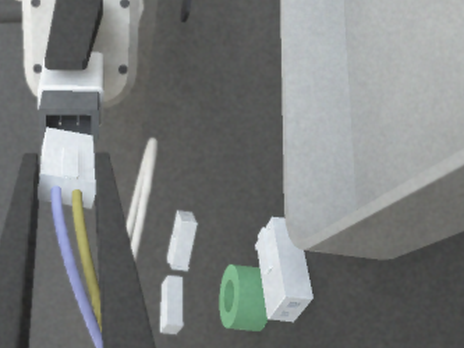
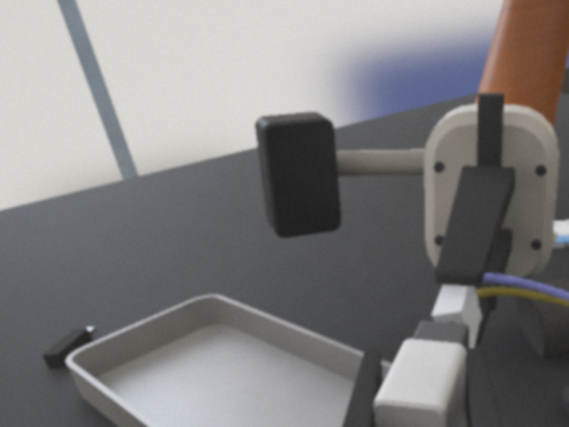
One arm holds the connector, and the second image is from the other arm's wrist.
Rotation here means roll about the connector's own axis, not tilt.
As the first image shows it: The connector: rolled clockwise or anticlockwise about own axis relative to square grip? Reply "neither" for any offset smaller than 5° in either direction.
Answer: clockwise
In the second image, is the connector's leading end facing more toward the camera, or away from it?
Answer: toward
